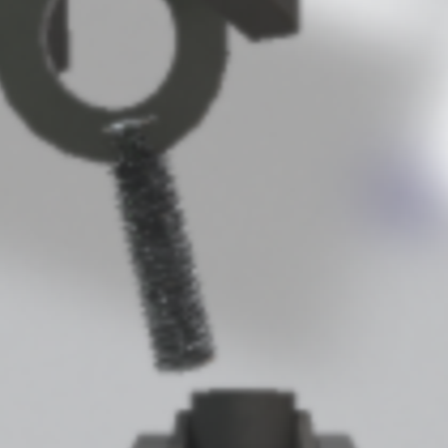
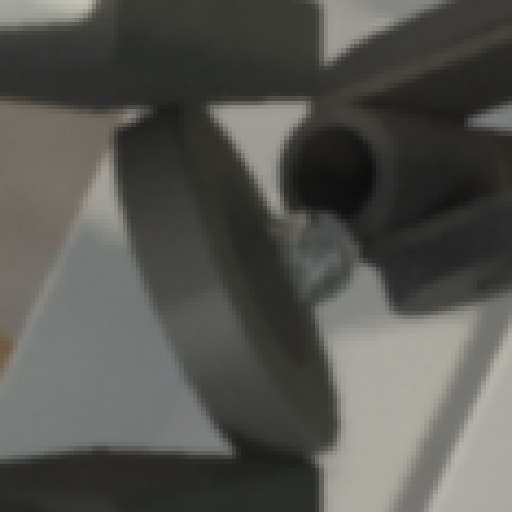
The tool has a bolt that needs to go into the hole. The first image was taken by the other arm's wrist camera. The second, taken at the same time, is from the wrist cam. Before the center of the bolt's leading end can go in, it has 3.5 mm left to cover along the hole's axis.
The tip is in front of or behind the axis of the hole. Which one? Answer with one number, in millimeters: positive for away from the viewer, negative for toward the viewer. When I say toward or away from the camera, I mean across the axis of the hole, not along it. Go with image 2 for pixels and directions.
-0.6
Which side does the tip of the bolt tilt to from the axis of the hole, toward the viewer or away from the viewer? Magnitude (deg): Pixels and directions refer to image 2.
23 deg away
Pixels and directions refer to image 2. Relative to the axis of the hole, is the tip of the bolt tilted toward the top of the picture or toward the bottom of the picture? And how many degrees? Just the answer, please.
2 deg up
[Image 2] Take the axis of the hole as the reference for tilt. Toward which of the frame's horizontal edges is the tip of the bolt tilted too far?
Toward the top edge
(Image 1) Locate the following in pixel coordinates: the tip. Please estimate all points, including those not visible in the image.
(186, 363)
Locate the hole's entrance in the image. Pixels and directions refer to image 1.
(243, 391)
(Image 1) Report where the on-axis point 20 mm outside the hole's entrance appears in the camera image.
(243, 223)
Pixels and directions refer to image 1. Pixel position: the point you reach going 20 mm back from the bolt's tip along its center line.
(147, 199)
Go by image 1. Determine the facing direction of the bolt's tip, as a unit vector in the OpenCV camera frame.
[0.20, 0.92, 0.33]
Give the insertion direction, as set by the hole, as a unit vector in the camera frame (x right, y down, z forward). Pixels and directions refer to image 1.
[0.00, 1.00, -0.01]
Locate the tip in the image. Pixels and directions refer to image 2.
(314, 256)
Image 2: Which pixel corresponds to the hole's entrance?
(334, 174)
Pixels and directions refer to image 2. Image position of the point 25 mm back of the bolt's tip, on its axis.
(264, 273)
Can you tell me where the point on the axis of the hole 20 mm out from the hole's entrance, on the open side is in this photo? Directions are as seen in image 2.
(206, 161)
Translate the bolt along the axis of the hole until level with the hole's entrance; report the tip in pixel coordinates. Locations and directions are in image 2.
(334, 256)
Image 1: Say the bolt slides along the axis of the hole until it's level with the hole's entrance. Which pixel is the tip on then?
(186, 392)
